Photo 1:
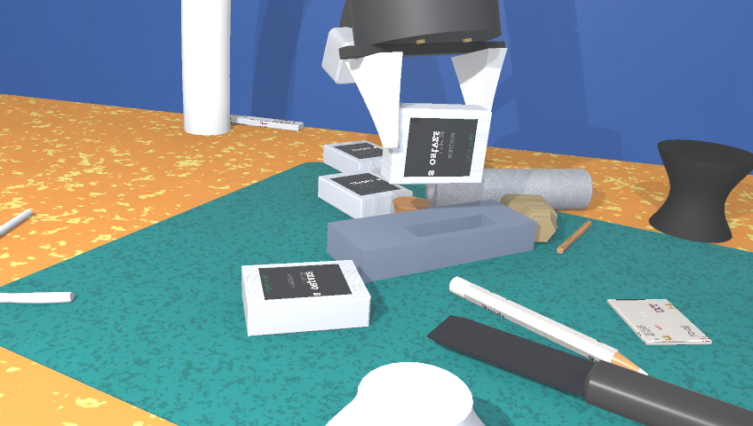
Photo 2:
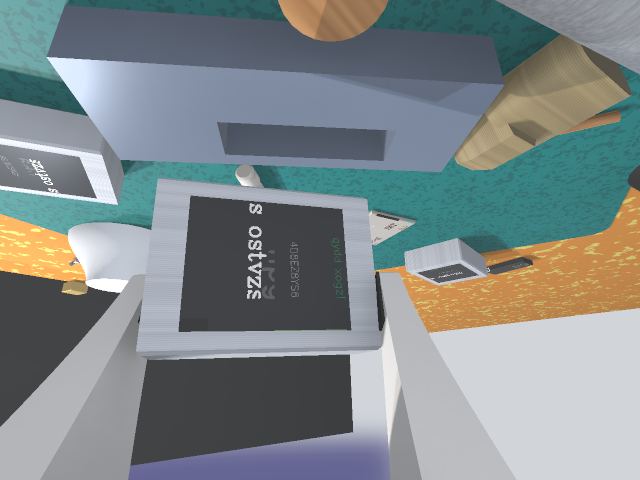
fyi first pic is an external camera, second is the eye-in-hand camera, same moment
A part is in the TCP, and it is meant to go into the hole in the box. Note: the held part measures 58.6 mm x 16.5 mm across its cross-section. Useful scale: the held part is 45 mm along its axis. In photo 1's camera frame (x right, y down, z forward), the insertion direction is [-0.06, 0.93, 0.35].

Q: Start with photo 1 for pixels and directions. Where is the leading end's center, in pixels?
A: (430,180)
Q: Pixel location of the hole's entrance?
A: (452,225)
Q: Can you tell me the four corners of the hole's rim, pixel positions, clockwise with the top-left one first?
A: (402,226), (482,214), (499,223), (418,237)
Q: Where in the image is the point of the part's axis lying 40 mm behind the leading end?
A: (439,114)
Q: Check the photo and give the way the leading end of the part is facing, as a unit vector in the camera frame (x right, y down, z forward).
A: [-0.09, 0.93, 0.35]
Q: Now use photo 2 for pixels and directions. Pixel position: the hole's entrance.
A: (307,143)
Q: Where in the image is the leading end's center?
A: (266,200)
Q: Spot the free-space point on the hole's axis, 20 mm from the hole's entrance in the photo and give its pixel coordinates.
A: (307,192)
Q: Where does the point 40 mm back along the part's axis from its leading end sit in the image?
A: (265,336)
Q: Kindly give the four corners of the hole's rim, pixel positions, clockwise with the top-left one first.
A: (216,122), (396,130), (383,160), (225,154)
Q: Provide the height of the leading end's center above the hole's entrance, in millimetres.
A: 27.8 mm
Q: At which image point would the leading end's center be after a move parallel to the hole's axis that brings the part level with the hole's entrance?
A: (269,125)
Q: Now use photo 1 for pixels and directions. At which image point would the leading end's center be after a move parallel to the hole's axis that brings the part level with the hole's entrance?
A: (426,223)
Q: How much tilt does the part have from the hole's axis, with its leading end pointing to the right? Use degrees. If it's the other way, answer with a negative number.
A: -2.0
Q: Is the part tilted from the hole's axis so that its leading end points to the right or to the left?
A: left
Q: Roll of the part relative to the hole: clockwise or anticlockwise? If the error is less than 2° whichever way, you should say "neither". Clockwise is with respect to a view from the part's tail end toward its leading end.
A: clockwise
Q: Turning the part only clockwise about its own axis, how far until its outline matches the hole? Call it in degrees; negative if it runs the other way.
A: -11.1
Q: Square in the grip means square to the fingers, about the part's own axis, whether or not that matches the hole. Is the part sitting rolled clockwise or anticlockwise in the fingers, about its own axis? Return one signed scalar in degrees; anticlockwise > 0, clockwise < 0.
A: -16.7
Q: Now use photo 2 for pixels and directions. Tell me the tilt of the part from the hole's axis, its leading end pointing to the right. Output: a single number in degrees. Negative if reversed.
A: -1.8
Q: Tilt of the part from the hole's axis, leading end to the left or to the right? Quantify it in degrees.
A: left, 1.8°
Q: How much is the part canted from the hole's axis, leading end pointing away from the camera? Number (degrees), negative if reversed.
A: -1.0
